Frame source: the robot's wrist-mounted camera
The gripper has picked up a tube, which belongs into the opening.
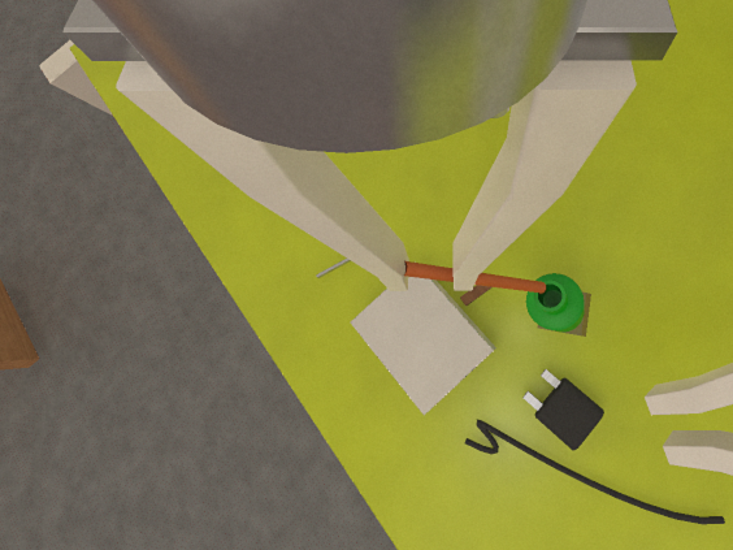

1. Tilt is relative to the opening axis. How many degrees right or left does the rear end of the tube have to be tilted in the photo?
33° right.

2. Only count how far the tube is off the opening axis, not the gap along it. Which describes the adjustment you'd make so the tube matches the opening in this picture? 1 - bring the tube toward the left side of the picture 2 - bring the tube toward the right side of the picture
2

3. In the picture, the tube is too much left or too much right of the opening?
Too much left

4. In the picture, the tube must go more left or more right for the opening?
More right

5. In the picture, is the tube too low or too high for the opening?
It's too high in the picture.

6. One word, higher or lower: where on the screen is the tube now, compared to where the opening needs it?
higher

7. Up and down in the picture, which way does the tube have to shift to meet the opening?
Down
